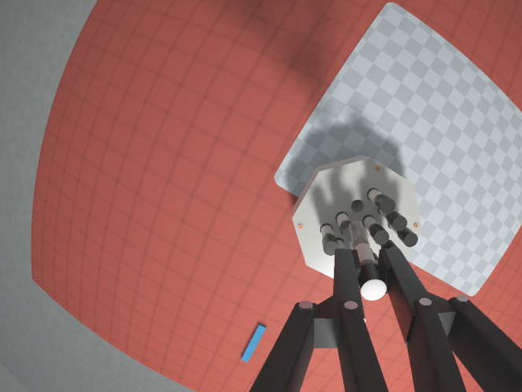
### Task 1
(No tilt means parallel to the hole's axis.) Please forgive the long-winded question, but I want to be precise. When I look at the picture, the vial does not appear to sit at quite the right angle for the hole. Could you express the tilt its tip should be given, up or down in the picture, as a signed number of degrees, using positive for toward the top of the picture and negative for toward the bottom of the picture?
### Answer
-4°

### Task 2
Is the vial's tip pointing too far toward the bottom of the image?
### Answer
No

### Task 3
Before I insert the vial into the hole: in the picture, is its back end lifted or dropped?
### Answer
Dropped

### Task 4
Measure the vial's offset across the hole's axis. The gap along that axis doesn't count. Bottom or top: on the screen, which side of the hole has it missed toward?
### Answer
bottom

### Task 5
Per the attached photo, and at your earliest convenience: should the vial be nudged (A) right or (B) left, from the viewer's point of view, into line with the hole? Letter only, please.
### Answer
A

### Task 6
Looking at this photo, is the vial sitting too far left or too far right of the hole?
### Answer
It's sitting too far left.

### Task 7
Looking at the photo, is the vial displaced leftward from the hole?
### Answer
Yes

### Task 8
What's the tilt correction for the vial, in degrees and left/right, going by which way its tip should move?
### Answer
4° left

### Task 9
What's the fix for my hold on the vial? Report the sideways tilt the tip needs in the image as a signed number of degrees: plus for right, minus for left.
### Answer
-4°

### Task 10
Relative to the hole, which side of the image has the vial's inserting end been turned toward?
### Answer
Right
